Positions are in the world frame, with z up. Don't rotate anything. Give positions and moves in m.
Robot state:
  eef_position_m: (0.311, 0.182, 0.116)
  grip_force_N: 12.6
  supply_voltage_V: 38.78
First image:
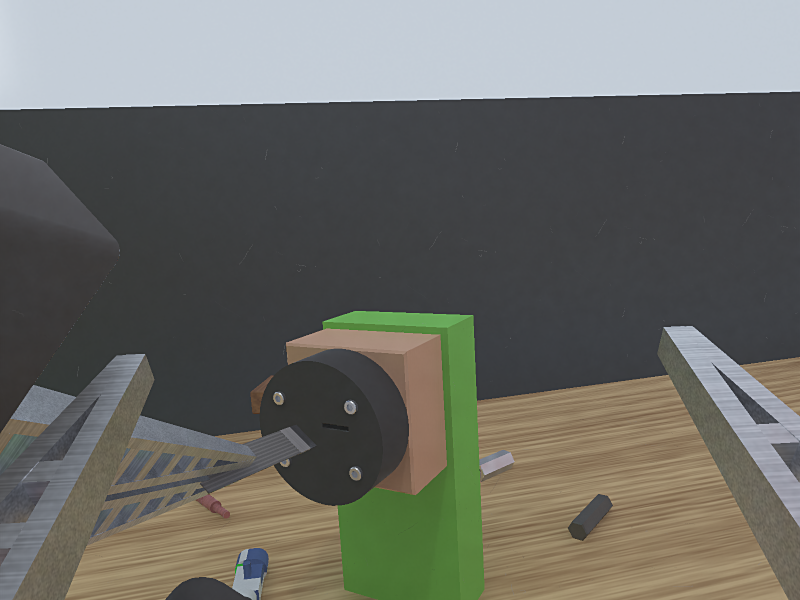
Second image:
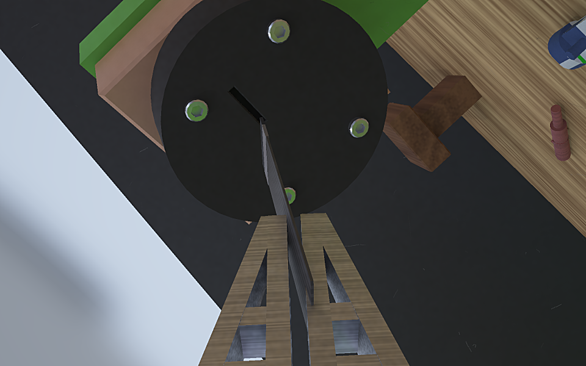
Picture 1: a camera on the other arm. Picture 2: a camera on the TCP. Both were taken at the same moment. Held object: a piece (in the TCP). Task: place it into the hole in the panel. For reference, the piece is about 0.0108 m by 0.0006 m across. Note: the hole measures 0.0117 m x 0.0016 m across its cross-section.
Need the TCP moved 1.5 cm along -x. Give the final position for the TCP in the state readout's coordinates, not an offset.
(0.296, 0.182, 0.116)
